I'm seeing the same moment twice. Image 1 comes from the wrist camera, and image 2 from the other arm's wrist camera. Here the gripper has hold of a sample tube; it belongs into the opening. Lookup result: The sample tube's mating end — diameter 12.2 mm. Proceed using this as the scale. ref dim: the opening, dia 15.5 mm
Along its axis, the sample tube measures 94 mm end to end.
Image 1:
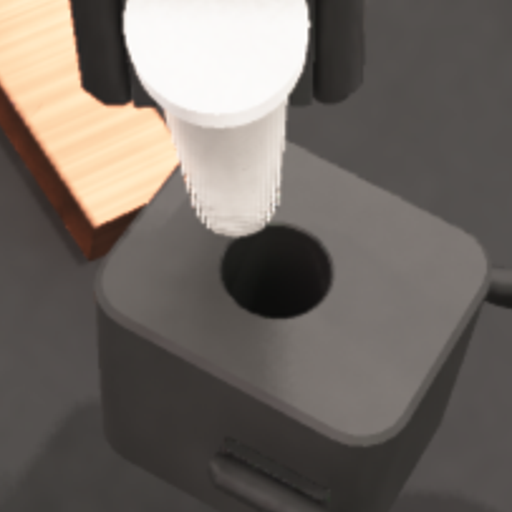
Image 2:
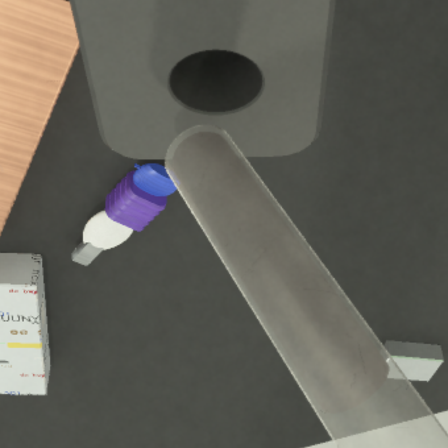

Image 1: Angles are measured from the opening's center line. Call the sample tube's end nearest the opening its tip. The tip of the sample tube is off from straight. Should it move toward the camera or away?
toward

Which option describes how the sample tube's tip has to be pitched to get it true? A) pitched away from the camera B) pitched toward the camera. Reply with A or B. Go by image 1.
B

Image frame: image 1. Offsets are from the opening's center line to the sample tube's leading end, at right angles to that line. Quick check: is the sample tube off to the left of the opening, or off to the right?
It's off to the left.

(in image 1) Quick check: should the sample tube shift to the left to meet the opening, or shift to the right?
It should shift to the right.

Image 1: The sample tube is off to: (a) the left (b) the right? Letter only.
a

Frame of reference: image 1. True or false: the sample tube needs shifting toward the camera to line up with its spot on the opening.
True

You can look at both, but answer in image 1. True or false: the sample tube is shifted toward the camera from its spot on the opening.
False

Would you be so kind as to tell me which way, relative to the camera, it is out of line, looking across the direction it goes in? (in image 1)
Away from the camera
